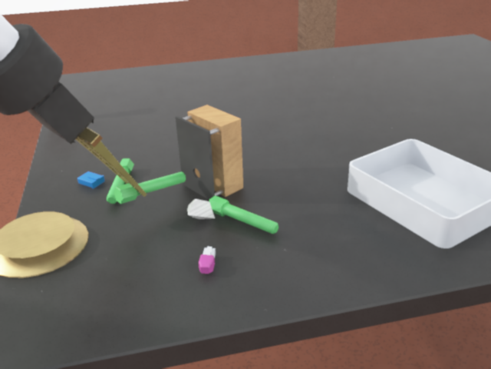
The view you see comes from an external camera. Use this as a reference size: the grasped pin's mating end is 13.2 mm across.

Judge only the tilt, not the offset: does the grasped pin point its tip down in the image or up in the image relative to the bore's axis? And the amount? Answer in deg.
Down, 7 deg

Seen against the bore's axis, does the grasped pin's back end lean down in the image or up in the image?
Up

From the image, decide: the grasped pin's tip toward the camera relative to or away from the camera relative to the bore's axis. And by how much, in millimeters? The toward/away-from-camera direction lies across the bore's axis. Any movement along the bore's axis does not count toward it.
Unclear from this view: probably between 1 mm toward and 10 mm away. A closer look or another angle would help.

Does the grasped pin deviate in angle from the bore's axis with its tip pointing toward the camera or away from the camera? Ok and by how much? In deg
Away, 5 deg

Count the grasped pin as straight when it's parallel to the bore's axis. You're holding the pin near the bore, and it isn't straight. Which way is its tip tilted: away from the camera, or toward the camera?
away
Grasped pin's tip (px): (183, 176)
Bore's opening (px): (196, 173)
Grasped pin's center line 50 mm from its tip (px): (150, 186)
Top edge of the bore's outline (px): (194, 168)
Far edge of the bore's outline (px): (193, 174)
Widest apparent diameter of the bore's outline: 11 px
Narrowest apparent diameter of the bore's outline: 6 px
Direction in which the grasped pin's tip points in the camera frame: [0.73, -0.23, 0.65]
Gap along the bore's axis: 15 mm
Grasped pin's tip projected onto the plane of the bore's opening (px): (192, 172)
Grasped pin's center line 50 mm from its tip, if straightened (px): (150, 191)
